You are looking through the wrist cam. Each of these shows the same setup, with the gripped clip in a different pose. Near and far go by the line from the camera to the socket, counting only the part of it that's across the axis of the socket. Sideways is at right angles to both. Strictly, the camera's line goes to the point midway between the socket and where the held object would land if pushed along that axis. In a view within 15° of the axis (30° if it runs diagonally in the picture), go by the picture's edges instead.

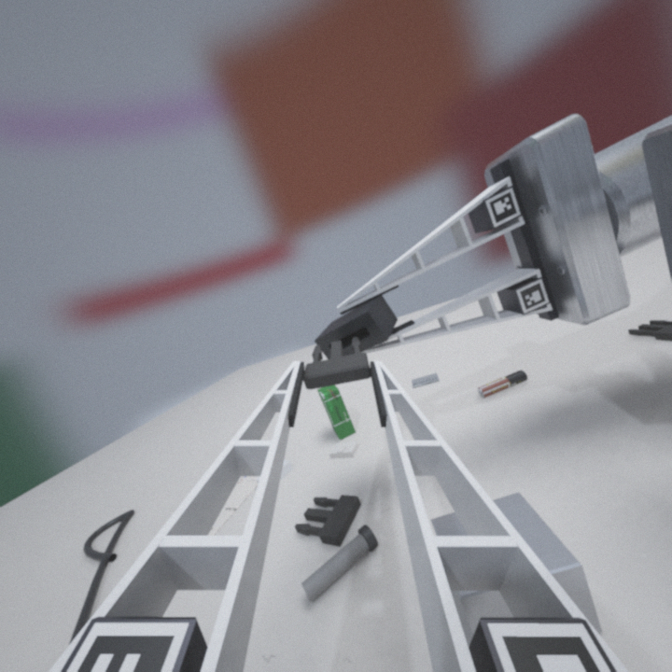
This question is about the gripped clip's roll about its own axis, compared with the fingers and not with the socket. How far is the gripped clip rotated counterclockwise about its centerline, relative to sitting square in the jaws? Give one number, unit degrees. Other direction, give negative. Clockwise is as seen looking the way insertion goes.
+13
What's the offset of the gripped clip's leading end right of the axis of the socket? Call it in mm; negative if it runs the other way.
-4.0
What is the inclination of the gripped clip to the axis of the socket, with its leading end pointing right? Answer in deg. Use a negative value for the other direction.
-16
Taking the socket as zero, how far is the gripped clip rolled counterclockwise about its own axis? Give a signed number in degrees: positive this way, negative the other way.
-24
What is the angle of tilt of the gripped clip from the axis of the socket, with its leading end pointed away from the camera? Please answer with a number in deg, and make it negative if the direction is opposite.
+17
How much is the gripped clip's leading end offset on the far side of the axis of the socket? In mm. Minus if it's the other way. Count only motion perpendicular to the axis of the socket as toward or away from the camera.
+3.7
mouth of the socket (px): (348, 340)
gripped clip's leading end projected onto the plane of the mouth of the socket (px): (340, 340)

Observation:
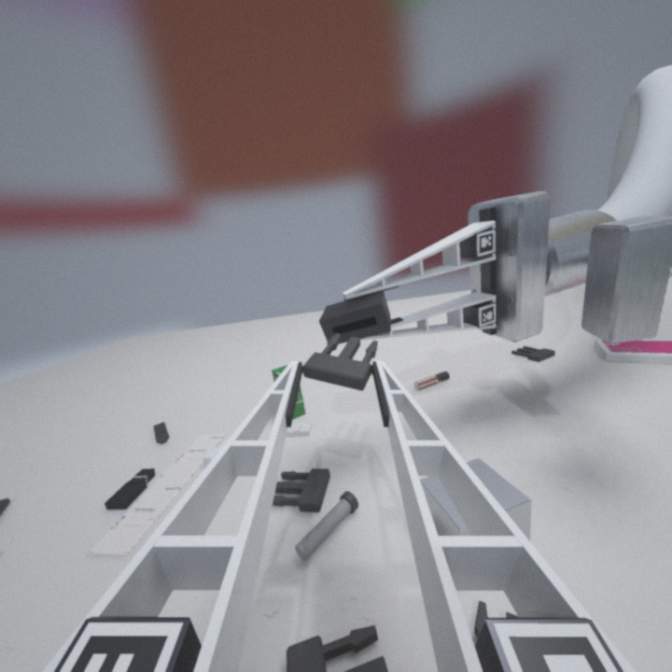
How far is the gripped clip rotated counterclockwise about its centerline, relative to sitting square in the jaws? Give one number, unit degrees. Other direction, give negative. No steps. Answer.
+2
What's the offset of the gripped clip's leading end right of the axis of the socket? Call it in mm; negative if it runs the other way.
+3.1
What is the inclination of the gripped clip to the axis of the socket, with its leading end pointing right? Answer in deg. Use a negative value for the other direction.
+12
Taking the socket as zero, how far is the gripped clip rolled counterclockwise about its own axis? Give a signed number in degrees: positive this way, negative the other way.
-19
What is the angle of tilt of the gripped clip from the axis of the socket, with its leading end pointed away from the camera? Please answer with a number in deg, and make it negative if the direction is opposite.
-7
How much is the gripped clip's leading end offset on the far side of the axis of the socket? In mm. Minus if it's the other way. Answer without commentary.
-1.8
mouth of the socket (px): (354, 326)
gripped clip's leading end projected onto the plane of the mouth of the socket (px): (359, 324)

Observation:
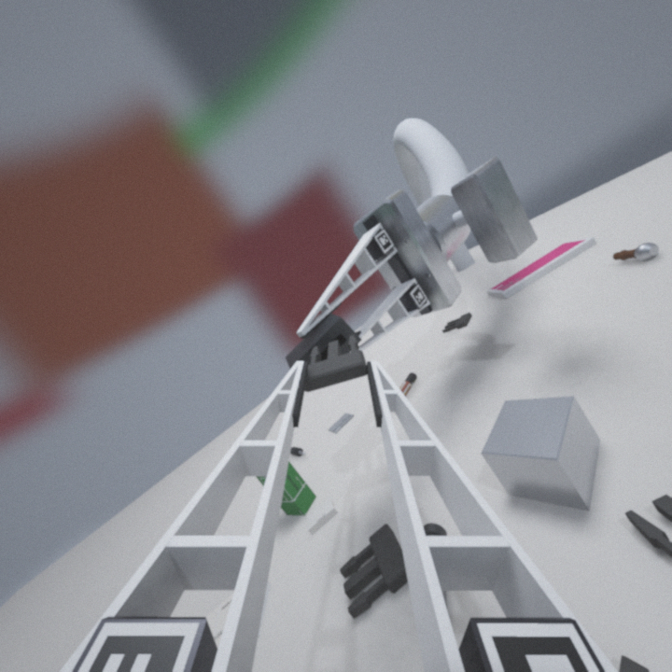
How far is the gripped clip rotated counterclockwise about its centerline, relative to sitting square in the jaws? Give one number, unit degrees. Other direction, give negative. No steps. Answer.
+19
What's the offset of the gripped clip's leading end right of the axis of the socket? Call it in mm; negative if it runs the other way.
+3.5
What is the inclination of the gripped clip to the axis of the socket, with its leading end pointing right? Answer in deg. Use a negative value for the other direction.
+15
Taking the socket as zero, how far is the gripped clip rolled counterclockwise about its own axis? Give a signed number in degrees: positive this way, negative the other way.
-22
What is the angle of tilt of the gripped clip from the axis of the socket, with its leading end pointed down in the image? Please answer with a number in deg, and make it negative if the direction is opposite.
-14
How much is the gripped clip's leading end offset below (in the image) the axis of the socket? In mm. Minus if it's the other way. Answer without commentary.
-6.4
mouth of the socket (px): (327, 353)
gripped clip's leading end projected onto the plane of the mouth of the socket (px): (332, 343)

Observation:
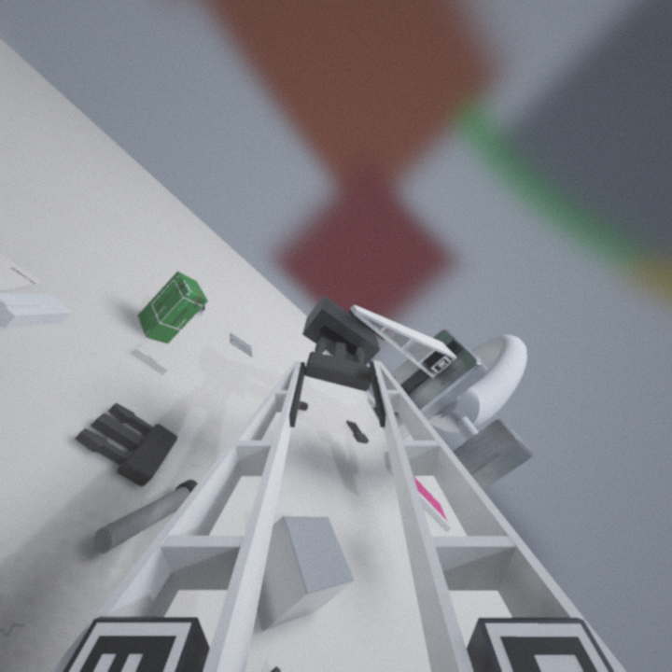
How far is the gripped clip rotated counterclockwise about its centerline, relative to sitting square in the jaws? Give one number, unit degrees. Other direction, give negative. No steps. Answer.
-15
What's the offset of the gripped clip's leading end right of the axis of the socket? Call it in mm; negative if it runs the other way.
-0.9
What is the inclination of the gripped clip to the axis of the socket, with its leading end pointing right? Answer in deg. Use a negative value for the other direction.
+2
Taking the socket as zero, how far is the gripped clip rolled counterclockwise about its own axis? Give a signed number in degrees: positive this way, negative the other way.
+22
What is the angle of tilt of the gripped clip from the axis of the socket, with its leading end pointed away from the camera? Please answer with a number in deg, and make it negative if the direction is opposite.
+2
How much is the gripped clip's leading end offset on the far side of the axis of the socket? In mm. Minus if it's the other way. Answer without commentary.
+1.7
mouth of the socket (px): (341, 342)
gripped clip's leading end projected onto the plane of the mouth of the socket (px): (340, 345)

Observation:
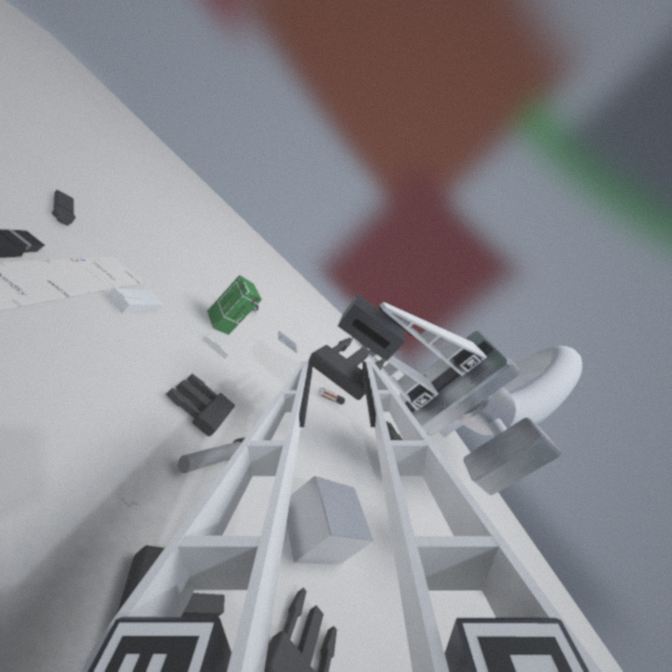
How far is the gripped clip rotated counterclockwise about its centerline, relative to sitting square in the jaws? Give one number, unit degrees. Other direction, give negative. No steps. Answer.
-26
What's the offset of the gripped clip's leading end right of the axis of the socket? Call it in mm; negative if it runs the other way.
-1.9
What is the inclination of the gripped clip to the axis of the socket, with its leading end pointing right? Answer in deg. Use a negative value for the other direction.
+20
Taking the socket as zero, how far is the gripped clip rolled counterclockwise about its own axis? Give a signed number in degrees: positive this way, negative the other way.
+11
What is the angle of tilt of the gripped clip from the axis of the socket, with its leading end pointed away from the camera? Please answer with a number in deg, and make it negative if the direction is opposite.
+2
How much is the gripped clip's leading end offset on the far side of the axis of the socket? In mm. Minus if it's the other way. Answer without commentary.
-1.2
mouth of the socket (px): (370, 333)
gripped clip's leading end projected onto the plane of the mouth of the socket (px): (368, 331)

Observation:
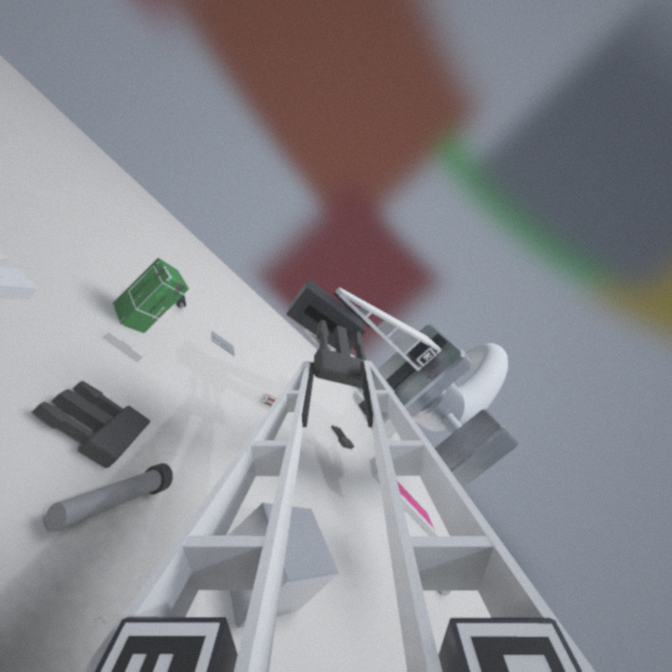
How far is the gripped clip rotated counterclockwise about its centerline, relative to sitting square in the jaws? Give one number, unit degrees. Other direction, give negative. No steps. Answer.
-28
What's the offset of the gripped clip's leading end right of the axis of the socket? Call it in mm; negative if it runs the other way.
+7.0
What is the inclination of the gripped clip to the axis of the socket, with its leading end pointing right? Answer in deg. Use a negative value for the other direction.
-1
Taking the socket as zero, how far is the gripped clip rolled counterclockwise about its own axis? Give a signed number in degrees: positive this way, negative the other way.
+12
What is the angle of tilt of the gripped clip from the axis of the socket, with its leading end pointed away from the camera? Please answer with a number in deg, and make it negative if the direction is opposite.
-24
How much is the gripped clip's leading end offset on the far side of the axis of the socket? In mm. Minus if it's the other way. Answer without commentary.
+3.0
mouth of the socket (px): (326, 323)
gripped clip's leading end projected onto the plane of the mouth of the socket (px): (339, 326)

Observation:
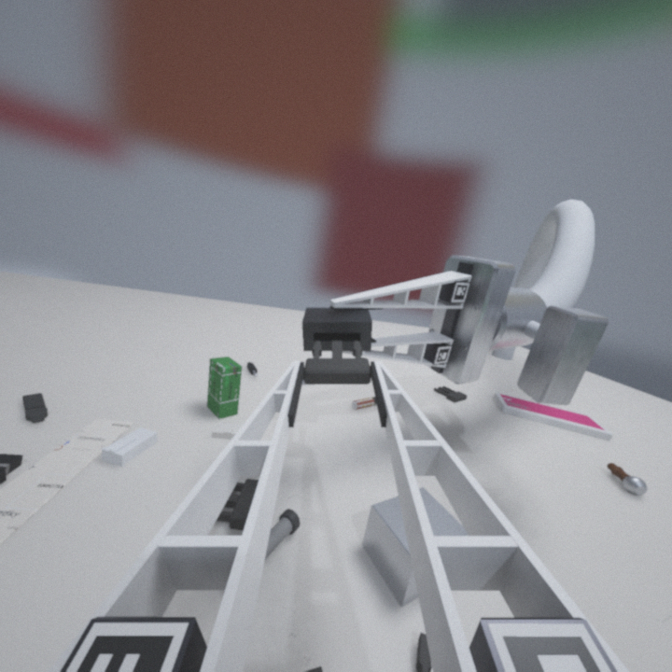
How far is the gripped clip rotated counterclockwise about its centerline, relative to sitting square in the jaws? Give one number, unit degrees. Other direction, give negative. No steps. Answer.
0
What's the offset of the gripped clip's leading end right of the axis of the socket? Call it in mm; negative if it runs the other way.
0.0
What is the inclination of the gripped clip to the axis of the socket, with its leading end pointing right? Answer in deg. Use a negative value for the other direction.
0
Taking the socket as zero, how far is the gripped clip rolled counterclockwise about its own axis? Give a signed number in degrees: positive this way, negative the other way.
0
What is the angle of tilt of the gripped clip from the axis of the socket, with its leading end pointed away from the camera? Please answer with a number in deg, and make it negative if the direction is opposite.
0
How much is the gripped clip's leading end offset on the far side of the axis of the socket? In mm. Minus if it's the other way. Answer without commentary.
0.0
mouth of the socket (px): (337, 337)
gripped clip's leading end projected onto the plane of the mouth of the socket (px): (337, 337)

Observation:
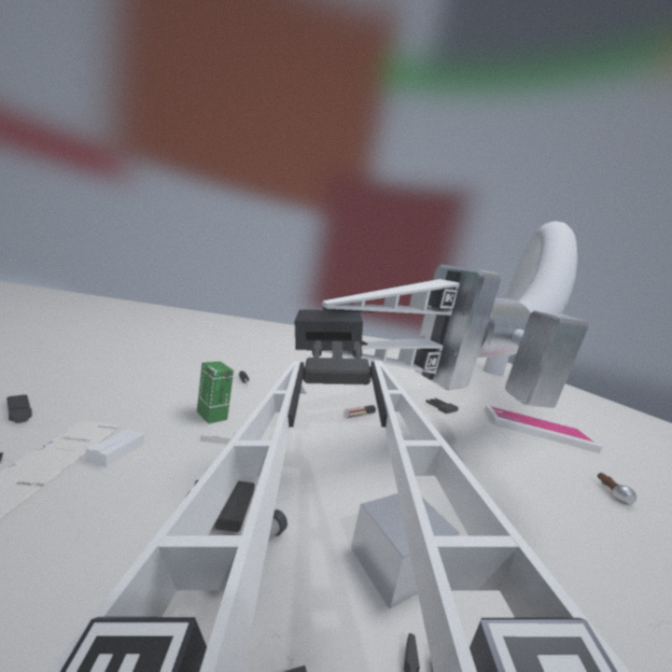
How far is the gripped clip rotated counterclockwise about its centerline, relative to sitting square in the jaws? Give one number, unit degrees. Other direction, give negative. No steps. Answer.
-2
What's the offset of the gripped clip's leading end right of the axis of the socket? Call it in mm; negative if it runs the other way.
+5.2
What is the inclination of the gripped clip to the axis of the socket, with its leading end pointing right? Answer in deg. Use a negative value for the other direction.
+1
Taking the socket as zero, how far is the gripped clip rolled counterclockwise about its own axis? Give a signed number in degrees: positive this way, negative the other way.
0
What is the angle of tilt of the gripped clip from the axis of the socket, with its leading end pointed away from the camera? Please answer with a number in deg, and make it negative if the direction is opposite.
-4
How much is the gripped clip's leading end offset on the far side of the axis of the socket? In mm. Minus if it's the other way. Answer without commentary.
-0.2
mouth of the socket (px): (328, 336)
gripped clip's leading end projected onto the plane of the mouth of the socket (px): (336, 336)
